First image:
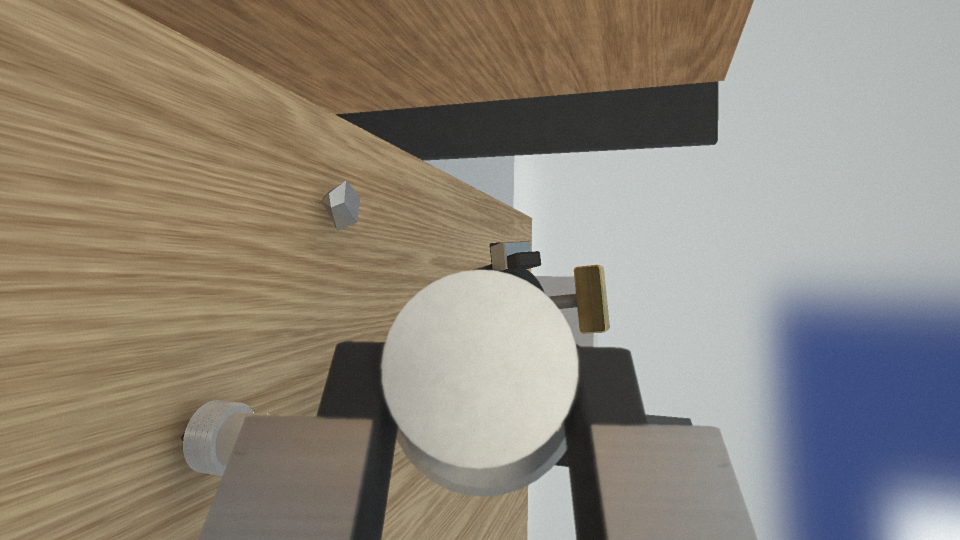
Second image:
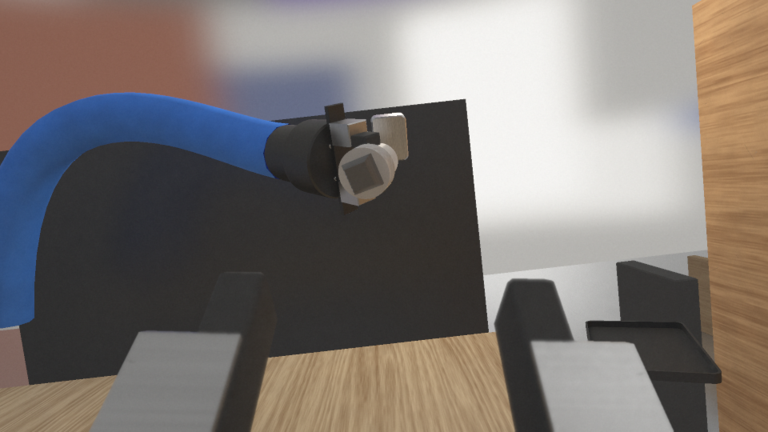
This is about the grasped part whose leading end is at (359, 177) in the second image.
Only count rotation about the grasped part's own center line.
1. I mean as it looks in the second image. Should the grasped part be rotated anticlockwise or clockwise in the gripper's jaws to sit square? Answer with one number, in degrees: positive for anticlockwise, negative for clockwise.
-19
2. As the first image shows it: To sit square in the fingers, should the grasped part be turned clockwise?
no
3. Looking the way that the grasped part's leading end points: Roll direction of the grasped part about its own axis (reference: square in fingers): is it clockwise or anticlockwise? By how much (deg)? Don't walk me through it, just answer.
19 deg clockwise
